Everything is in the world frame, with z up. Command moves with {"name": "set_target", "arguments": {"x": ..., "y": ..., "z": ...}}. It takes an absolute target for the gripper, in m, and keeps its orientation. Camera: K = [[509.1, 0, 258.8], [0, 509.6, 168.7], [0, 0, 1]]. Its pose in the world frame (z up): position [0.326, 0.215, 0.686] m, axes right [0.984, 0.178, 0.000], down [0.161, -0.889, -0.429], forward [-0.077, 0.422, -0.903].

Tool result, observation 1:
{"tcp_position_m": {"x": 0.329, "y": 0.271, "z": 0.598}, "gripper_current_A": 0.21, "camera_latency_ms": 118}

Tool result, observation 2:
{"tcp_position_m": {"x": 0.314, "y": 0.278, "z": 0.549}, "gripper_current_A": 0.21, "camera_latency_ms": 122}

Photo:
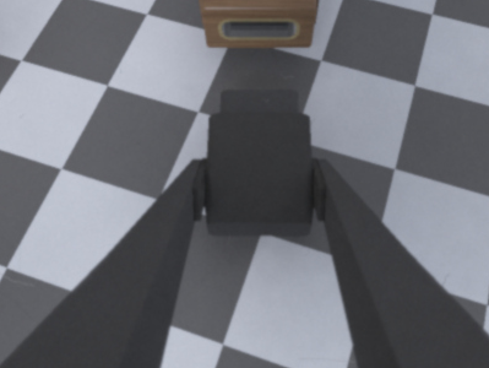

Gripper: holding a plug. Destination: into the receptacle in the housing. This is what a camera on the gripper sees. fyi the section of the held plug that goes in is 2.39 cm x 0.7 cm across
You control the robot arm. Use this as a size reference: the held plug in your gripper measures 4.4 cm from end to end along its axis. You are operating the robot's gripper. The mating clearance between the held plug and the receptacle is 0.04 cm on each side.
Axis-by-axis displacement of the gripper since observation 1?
{"x": -0.015, "y": 0.007, "z": -0.049}
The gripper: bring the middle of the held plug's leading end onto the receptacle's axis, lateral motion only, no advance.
{"name": "set_target", "arguments": {"x": 0.314, "y": 0.278, "z": 0.549}}
